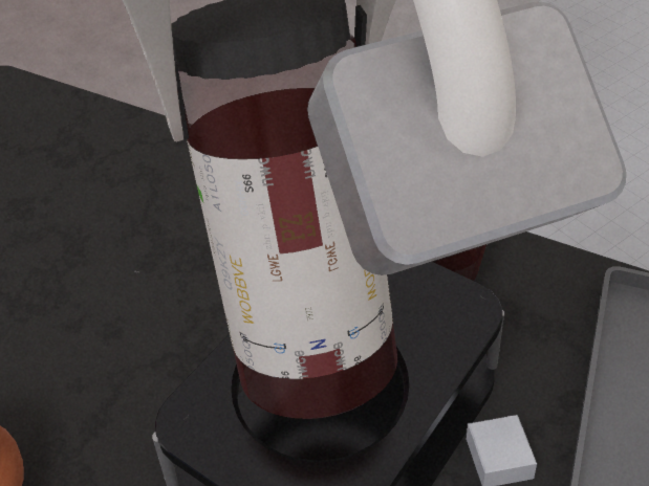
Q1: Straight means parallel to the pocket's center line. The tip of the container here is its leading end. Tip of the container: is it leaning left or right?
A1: Right.
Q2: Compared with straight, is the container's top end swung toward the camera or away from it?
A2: The top end is swung away from the camera.
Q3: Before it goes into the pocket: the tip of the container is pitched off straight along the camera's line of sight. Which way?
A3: Toward the lens
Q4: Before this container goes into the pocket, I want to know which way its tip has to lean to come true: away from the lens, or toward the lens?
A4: Away from the lens
